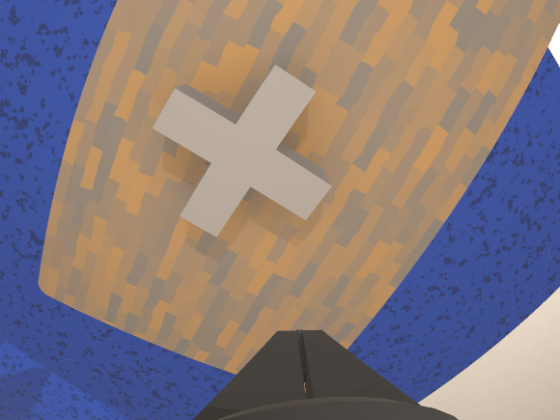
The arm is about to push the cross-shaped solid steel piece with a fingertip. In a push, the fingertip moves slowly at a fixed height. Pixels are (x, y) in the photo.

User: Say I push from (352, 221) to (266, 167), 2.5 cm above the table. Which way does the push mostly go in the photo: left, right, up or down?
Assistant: left

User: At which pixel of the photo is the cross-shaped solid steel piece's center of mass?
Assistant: (244, 149)

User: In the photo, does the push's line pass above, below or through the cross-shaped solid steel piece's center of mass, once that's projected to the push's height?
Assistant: Through it

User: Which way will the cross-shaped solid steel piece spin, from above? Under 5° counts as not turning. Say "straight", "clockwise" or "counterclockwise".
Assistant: straight
